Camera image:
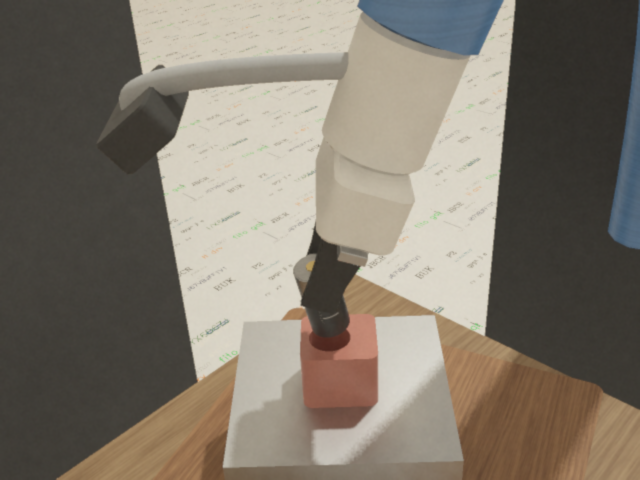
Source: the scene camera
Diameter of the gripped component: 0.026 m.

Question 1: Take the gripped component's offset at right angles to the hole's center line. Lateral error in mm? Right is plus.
1.2 mm
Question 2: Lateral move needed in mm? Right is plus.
-1.2 mm
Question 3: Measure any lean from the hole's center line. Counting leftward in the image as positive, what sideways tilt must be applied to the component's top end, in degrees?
-10°
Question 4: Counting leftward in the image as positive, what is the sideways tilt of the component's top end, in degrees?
10°
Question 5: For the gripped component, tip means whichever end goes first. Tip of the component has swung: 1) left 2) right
2
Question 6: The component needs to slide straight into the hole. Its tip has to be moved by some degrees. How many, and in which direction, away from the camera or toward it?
7 degrees, toward the camera.
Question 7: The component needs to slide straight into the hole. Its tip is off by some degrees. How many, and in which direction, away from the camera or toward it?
7 degrees, away from the camera.
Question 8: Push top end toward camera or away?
away
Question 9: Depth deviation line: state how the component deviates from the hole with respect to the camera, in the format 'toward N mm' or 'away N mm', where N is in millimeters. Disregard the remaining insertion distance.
away 1.7 mm
